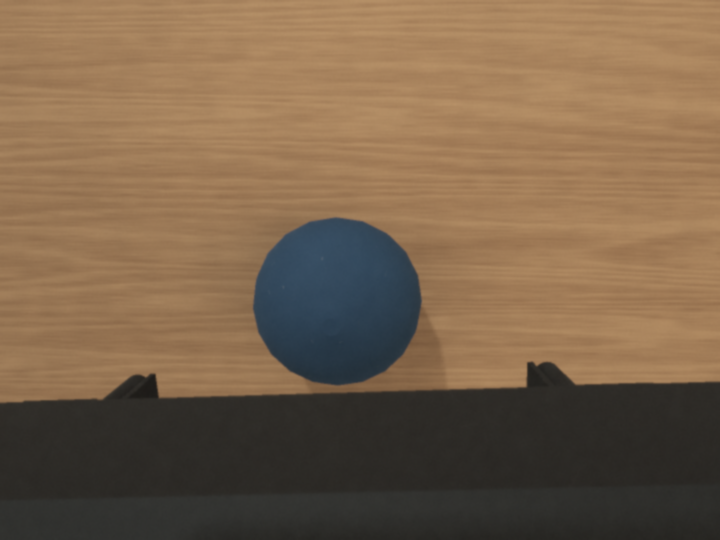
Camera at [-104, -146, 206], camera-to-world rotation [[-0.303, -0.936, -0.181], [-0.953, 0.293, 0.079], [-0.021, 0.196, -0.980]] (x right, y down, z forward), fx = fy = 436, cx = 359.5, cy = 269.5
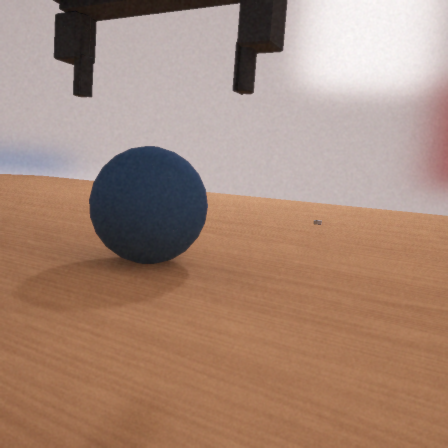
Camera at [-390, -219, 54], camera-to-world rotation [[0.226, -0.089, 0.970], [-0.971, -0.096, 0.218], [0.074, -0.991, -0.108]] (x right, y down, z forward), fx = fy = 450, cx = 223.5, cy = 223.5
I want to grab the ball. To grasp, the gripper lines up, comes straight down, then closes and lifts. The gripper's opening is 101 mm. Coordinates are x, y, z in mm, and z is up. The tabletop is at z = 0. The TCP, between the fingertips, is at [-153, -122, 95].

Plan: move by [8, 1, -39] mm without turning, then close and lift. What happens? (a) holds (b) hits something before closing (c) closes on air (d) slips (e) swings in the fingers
d
